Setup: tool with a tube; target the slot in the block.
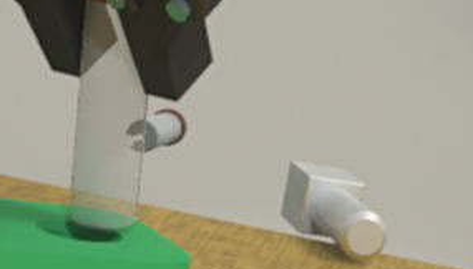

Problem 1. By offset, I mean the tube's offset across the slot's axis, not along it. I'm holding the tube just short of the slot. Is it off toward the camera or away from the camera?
It's off away from the camera.
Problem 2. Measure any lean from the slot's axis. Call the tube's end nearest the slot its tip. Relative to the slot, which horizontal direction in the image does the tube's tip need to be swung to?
Left
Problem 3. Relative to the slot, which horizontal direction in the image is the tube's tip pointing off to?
Right
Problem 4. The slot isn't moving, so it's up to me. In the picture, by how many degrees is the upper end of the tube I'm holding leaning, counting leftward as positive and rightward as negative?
5°
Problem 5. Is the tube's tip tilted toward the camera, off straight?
No.
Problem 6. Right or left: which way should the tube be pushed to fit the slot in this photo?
It should be pushed to the left.
